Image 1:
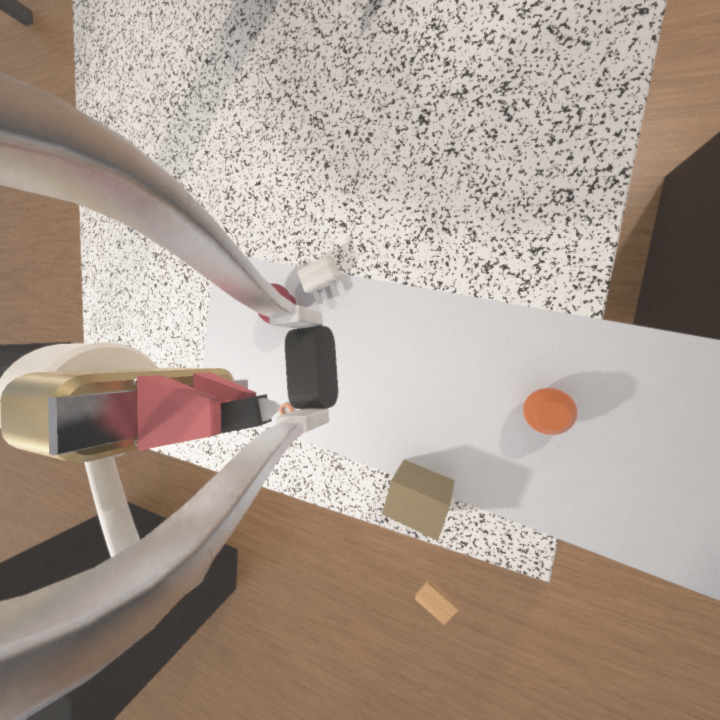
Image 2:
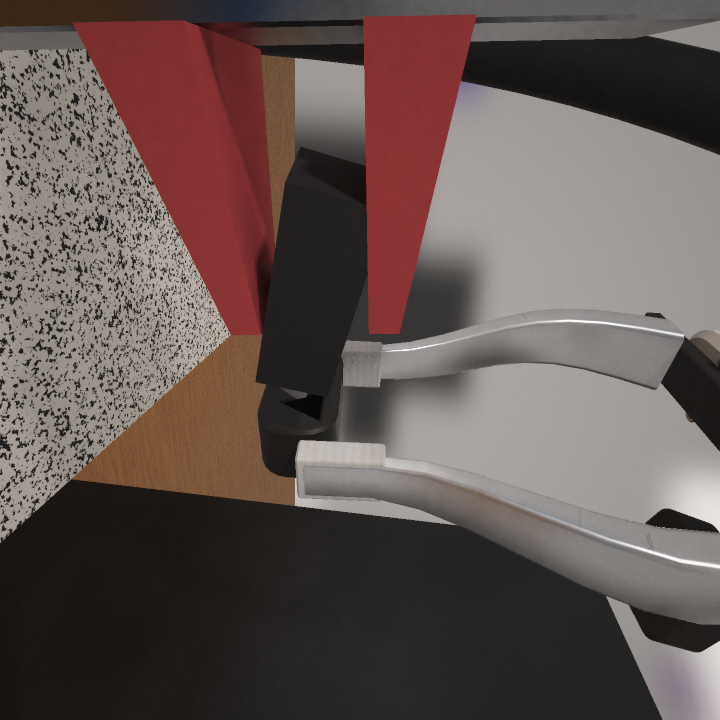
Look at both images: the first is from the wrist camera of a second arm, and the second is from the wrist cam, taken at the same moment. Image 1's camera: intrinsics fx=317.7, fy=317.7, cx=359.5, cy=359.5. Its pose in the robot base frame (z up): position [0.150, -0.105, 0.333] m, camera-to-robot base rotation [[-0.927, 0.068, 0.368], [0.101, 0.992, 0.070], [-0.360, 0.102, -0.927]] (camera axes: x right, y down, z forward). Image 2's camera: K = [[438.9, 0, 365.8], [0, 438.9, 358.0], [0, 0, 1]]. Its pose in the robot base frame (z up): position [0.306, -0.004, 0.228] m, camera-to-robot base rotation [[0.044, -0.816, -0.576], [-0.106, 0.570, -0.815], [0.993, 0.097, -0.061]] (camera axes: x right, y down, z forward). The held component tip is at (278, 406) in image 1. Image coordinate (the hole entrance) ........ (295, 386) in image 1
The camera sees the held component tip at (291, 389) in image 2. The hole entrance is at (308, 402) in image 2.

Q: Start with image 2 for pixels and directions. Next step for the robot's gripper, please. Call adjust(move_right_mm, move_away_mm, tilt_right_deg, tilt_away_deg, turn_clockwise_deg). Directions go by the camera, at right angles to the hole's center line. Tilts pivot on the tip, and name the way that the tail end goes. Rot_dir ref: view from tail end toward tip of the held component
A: adjust(3.8, 9.0, -11, 10, 0)

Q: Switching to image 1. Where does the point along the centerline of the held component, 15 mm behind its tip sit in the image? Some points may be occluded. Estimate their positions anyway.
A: (249, 412)

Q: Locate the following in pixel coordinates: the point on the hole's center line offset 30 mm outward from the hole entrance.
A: (243, 388)

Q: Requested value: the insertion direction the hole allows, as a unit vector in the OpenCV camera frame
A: [0.93, -0.07, -0.36]

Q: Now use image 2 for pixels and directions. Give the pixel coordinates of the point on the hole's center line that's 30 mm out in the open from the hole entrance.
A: (305, 295)

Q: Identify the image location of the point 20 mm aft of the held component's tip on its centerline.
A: (308, 319)

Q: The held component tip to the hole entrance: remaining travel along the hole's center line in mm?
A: 12 mm

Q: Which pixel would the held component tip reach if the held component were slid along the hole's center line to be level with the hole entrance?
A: (293, 429)

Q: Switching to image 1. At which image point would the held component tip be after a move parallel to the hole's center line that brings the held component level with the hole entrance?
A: (299, 405)

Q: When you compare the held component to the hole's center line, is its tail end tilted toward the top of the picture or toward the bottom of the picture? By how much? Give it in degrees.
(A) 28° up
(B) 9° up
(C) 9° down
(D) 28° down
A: C

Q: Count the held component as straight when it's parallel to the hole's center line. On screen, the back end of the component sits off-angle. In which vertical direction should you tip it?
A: Up
